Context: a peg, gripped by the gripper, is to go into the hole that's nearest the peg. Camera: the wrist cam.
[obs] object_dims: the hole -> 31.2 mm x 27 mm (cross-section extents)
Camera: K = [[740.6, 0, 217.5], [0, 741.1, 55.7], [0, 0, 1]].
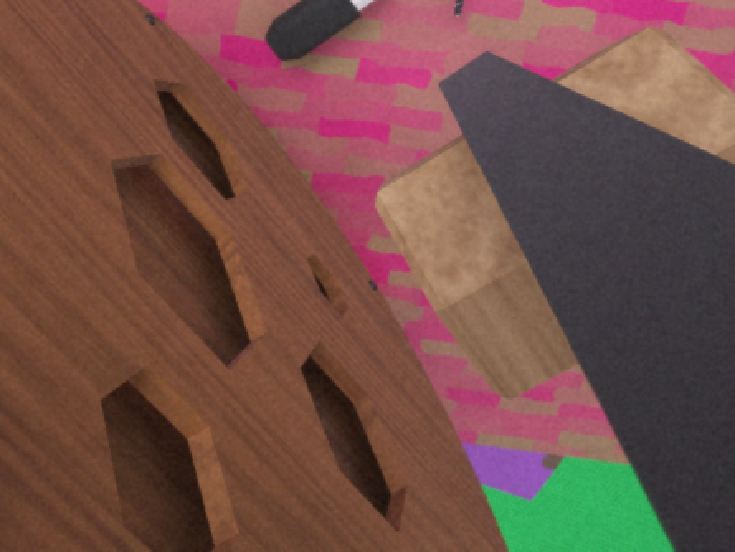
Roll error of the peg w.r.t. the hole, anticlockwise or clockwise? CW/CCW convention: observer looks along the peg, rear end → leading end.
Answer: anticlockwise
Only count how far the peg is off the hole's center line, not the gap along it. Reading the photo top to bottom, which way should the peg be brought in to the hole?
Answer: Toward the bottom
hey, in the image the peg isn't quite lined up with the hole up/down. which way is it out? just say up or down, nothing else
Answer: up
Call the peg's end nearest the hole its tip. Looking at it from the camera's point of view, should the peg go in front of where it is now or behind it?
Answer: behind
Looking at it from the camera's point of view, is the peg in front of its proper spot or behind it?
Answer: front
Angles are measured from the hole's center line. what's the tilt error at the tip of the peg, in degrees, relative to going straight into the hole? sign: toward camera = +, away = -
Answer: +4°
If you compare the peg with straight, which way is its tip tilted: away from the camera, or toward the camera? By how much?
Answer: Toward the camera, 4 degrees
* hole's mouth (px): (172,469)
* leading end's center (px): (431,284)
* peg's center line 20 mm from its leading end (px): (576,200)
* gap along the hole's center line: 46 mm
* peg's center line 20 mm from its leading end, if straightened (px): (575,198)
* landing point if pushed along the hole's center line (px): (144,453)
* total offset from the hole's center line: 6 mm
